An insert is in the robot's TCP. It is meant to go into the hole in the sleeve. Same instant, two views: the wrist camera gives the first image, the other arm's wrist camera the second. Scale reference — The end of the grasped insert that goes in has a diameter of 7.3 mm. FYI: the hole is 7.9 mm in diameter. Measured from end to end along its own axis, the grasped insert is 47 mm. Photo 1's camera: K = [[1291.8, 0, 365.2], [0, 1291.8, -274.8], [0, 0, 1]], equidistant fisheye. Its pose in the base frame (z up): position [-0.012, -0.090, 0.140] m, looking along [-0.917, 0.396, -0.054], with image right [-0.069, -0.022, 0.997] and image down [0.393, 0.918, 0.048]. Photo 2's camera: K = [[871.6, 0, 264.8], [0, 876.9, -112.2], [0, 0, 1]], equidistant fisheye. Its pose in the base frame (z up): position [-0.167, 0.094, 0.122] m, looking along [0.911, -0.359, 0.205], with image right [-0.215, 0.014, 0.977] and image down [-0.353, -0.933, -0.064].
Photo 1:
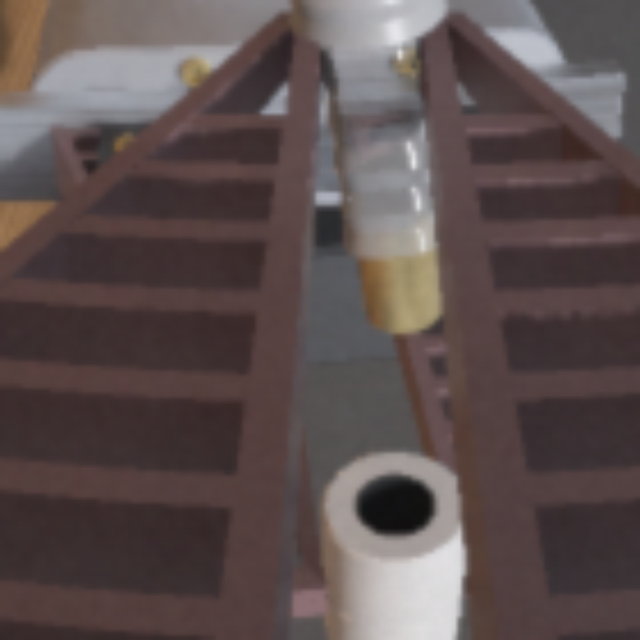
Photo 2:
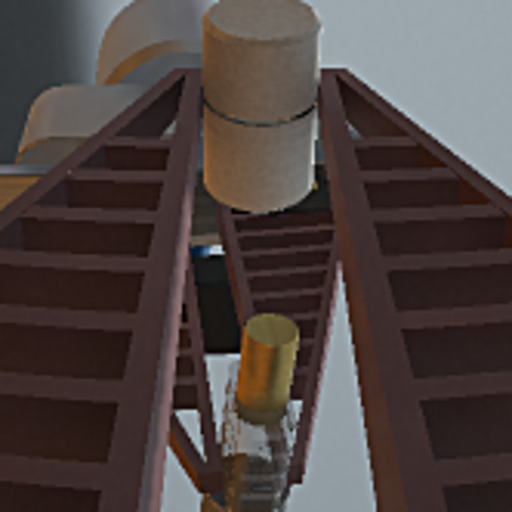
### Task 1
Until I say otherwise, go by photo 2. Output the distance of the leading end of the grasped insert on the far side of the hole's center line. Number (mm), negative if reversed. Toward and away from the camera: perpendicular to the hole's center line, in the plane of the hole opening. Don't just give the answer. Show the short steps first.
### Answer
Photo 2: leading end at (272, 329), hole at (258, 180)
Photo 1: leading end at (404, 310), hole at (395, 505)
Let g be the gap along the axis, d the offset away from photo 2's camera, and s the offset to the right in photo 2
s ≈ 2.4 mm
In photo 2 it looks 20.0 mm out along the axis: 0.8 g - 0.6 d + 0.01 s = 20.0
In photo 1 it looks 18.6 mm out along the axis: 0.58 g - 0.79 d + 0.17 s = 18.6
Solving: g = 17.1 mm, d = -10.4 mm
So: -10.4
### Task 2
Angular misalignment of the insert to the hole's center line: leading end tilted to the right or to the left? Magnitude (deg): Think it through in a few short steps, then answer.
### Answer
Leading end at (272, 329)
30 mm back along its center line: (248, 477)
If it were straight, that would be at (266, 457)
The difference has a component of 18.0 px to the left
At about 6.67 px/mm, that's 18.0 / 6.67 = 2.7 mm
Its rear end leans asin(2.7 / 30) = 5° that way, so its leading end points to the right
So: right, 5°
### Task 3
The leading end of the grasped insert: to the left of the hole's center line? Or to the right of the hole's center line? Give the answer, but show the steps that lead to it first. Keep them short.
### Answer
Leading end at (272, 329), hole at (258, 180)
Gap along the axis ≈ 17.4 mm
Pushed straight in, it lands at (276, 230)
Its miss has a component of 19.4 px to the right
Scale that way ≈ 8.02 px/mm
Offset = 19.4 / 8.02 = 2.4 mm
So: right
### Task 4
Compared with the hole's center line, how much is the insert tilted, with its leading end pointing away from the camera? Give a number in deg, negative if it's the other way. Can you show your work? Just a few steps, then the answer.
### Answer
Leading end at (272, 329)
30 mm back along its center line: (248, 477)
If it were straight, that would be at (266, 457)
The difference has a component of 22.3 px nearer to the camera
At about 5.13 px/mm, that's 22.3 / 5.13 = 4.3 mm
Its rear end leans asin(4.3 / 30) = 8° that way, so its leading end points further from the camera
So: +8
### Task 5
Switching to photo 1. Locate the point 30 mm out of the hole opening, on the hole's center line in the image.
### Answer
(402, 294)
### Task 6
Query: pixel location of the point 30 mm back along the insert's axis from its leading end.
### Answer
(369, 27)
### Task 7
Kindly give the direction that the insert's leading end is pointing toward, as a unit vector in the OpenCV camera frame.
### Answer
[0.11, 0.97, 0.21]
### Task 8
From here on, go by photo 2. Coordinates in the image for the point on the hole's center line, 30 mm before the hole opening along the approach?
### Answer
(254, 337)
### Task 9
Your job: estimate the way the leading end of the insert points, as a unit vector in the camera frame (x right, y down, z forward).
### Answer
[0.12, -0.98, -0.16]
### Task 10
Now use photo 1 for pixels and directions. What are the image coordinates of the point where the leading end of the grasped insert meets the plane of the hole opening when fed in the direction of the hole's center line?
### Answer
(400, 424)
